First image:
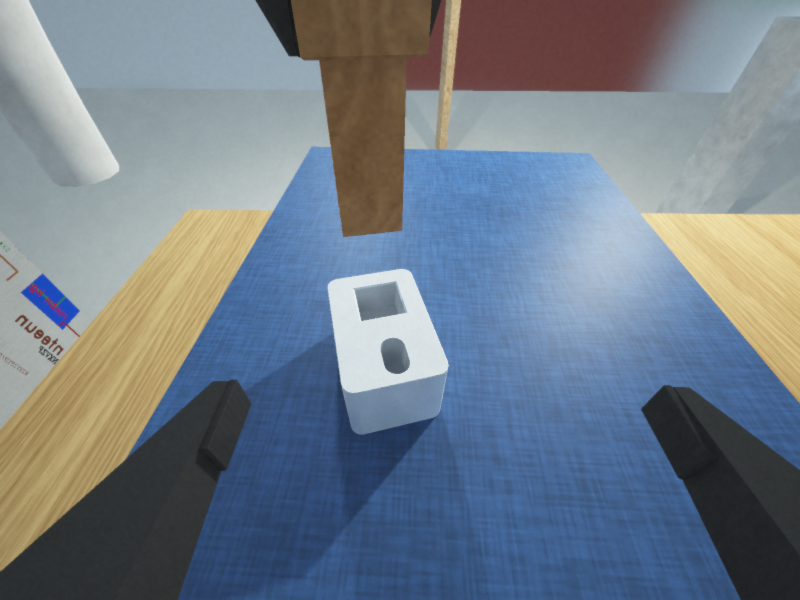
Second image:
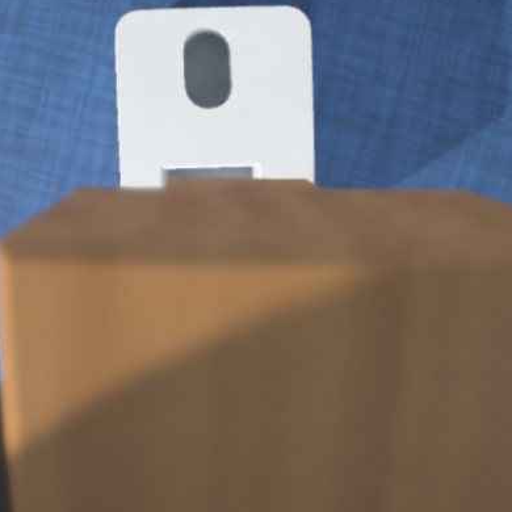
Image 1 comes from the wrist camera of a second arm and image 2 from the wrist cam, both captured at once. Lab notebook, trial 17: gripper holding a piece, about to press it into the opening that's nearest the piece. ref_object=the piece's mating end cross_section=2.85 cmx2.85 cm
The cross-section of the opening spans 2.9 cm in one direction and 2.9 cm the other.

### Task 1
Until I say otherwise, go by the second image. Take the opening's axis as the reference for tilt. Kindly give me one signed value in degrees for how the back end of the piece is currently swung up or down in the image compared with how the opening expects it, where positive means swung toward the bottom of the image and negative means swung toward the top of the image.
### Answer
-2°

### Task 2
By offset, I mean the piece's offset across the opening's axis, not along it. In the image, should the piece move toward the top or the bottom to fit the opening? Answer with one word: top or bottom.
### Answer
bottom

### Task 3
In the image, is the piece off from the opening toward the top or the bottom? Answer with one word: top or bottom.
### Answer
top

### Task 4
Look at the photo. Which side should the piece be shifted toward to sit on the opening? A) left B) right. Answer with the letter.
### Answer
A

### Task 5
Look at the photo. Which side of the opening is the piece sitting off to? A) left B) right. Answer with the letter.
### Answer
B

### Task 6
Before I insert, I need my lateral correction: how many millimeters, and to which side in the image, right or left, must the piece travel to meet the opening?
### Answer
3 mm, left

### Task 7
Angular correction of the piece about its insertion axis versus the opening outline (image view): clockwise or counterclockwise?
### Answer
counterclockwise

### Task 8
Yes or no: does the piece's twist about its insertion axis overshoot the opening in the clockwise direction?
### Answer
Yes
